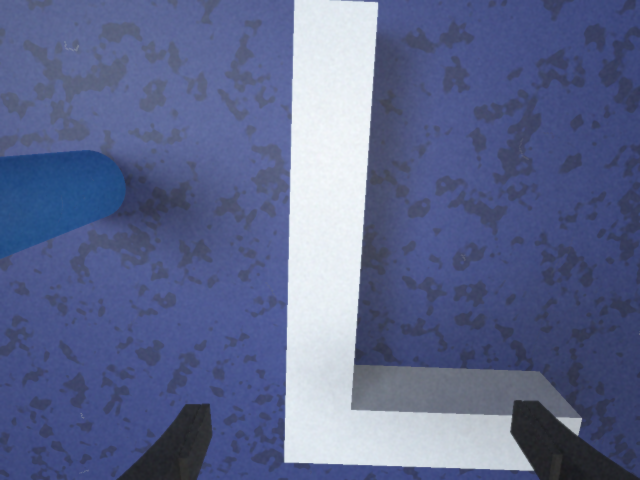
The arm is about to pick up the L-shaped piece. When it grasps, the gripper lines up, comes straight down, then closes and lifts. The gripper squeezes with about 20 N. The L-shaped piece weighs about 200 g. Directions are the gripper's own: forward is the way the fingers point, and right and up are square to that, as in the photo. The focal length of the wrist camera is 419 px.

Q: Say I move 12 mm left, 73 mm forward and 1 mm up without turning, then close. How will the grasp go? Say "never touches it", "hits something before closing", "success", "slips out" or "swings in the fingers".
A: success

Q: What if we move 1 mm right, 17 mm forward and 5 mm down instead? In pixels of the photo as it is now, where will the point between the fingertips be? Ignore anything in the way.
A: (357, 392)

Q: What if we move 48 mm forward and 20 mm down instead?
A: (349, 381)

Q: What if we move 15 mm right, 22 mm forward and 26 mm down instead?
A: (398, 441)

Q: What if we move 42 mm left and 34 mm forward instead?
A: (229, 353)

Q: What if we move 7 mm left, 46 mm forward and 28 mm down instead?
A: (330, 401)

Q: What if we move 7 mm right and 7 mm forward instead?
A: (381, 400)
